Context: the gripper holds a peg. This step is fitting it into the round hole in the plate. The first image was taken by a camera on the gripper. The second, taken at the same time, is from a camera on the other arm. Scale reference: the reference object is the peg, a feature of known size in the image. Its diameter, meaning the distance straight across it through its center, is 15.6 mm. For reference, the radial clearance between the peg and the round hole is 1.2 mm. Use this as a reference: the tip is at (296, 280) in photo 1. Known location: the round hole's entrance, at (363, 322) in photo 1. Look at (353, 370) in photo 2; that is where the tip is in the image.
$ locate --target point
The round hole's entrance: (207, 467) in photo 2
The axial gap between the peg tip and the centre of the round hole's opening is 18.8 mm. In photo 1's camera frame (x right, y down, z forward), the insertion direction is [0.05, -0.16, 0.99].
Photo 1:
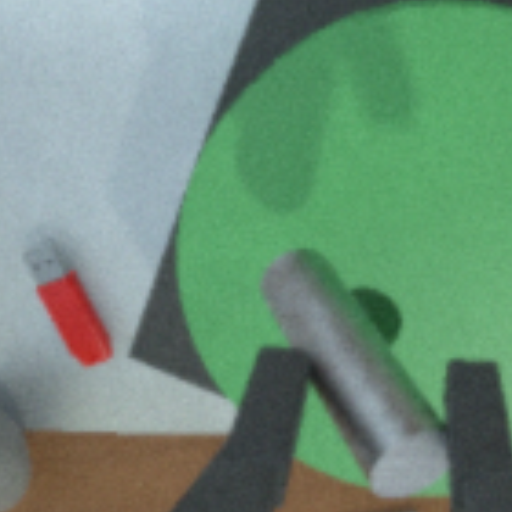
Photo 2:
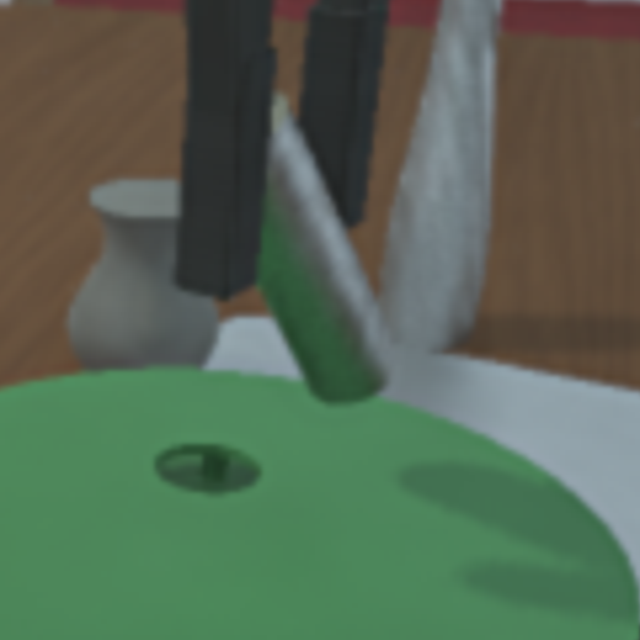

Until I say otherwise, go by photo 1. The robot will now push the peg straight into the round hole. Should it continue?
No. Tilt the peg's tail end 29 deg left and 10 deg to the near side, pivoting on its tip. Move the peg 1.61 cm right and 1.57 cm to the far side. Then guide it straight in.
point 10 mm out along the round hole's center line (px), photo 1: (360, 341)
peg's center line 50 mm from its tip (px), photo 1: (405, 450)
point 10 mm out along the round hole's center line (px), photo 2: (211, 416)
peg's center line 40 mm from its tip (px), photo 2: (268, 192)
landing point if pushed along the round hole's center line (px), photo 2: (341, 469)
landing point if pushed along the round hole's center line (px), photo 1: (306, 247)
